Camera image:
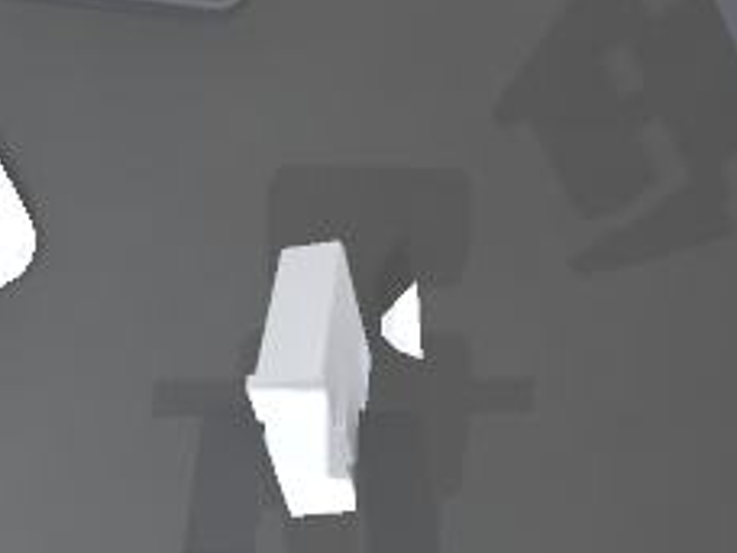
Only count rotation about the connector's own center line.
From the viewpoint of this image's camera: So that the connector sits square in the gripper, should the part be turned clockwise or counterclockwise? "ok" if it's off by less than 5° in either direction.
Clockwise
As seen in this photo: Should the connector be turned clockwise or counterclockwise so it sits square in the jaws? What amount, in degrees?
16° clockwise
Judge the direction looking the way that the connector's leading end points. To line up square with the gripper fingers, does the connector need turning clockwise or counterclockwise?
Clockwise
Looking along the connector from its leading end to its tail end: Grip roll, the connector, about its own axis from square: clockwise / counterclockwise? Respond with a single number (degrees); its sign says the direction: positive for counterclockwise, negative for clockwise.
-16
